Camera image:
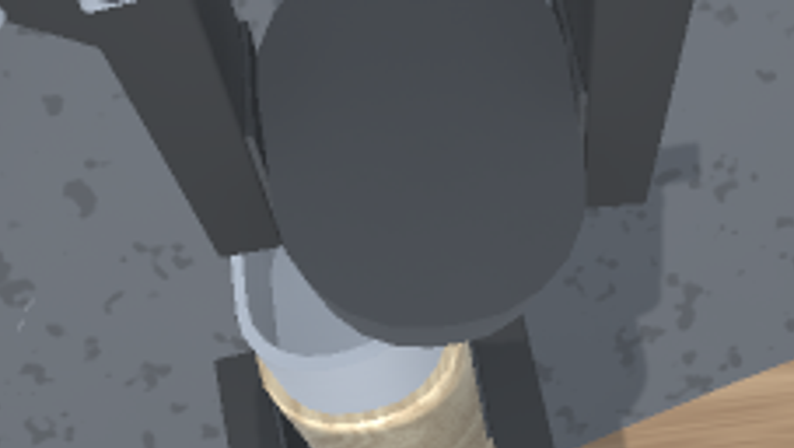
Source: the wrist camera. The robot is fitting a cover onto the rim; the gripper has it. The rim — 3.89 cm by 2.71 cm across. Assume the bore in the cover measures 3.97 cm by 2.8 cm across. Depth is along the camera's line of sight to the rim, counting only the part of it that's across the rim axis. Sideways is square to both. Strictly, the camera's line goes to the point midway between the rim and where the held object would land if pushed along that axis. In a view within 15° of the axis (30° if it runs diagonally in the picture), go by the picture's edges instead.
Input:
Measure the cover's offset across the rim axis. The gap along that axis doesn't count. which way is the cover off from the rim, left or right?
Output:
right
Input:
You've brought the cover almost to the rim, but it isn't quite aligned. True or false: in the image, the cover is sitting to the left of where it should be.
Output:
False
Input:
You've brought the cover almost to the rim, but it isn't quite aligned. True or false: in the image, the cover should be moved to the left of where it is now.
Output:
True
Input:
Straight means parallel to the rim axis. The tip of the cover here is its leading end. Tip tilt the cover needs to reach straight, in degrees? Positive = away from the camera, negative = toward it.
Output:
-22.8°
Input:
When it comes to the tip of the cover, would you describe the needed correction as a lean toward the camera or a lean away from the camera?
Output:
Toward
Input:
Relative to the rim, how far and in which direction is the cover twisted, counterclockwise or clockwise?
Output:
It's twisted 2.2° clockwise.
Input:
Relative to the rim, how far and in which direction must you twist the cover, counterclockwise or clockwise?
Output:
Twist it 2.2° counterclockwise.
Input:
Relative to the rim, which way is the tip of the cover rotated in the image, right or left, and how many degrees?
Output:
Left, 1.5 degrees
